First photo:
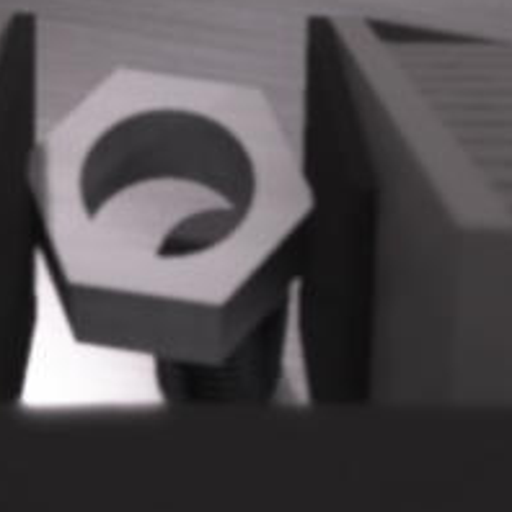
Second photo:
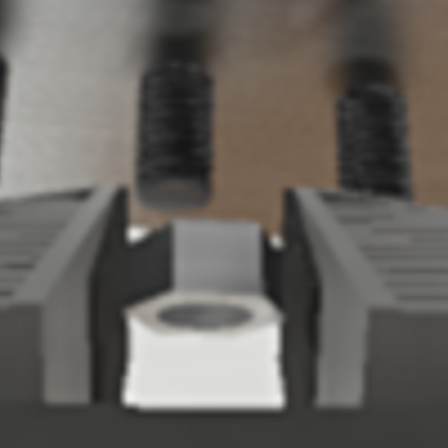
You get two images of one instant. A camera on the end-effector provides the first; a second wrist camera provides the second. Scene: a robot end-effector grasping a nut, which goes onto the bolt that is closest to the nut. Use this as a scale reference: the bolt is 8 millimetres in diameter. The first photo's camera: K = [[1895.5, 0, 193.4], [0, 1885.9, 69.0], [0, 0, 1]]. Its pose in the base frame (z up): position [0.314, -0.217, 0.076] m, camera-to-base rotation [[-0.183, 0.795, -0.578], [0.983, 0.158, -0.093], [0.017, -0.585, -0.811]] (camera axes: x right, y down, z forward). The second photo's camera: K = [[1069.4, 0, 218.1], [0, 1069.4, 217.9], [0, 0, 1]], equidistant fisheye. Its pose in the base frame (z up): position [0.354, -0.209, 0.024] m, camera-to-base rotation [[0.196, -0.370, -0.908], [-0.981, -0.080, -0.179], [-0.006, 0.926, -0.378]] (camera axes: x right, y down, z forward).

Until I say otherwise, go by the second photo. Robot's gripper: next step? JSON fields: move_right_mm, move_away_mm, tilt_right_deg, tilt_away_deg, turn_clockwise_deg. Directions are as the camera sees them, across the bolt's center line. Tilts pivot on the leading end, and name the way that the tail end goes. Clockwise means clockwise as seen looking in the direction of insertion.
{"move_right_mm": -3.1, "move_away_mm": 2.4, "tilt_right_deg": 0, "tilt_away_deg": 0, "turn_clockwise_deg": 0}
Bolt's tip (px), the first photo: (223, 264)
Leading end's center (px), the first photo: (167, 249)
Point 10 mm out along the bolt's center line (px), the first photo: (229, 167)
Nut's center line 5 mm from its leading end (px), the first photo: (167, 200)
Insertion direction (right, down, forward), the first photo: [-0.02, 0.59, 0.81]
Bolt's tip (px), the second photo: (173, 199)
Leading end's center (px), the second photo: (205, 245)
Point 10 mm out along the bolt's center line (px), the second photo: (171, 298)
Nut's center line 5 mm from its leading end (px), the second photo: (205, 297)
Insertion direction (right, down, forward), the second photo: [0.01, -0.93, 0.38]
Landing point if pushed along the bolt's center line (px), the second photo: (206, 189)
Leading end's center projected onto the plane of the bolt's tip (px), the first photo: (167, 301)
